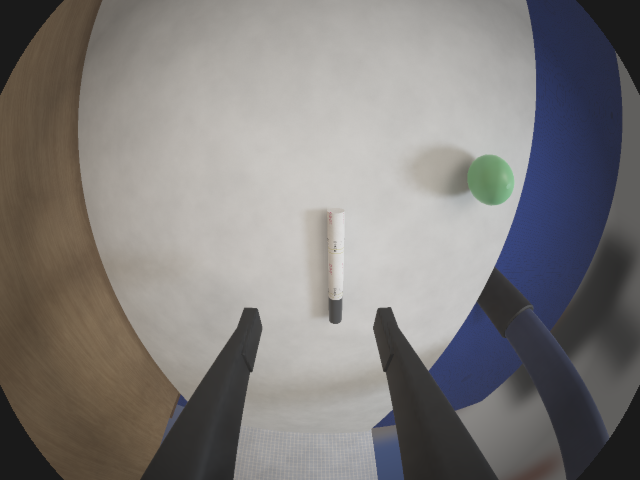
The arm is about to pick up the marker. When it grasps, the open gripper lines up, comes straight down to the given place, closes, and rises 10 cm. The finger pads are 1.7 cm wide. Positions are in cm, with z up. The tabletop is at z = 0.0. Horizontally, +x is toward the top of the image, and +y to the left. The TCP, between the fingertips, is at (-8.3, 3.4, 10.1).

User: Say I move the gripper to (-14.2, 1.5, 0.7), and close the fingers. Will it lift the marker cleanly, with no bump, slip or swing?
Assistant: Yes.

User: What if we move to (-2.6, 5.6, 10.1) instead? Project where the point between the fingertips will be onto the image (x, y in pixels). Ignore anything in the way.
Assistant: (273, 240)

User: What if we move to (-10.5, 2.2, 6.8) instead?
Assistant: (333, 309)

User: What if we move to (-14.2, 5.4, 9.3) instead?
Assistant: (294, 359)

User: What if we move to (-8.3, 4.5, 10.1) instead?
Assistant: (300, 320)

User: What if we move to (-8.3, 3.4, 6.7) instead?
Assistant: (317, 288)

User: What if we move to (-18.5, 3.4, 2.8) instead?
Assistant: (318, 333)

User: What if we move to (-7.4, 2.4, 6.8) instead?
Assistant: (331, 279)

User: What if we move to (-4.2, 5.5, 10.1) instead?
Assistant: (278, 267)
